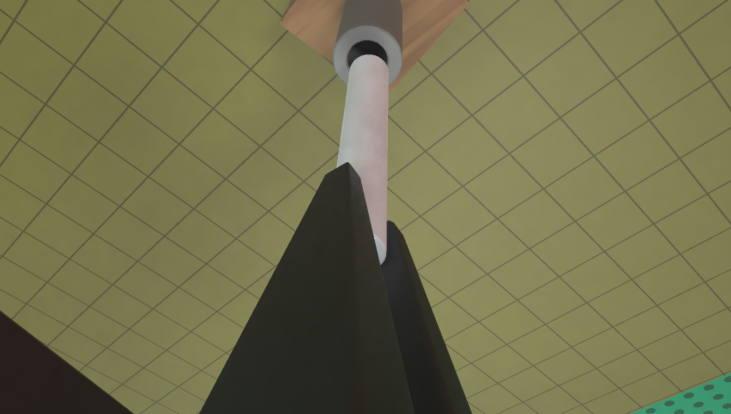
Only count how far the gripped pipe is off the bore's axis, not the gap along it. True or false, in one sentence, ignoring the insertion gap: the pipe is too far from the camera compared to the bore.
True, it is too far from the camera.
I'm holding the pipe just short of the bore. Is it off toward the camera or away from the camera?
It's off away from the camera.
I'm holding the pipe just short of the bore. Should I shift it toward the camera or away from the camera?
I should shift it toward the camera.
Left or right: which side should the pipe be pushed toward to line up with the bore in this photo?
left
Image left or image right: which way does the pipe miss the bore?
Image right
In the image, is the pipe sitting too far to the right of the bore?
Yes
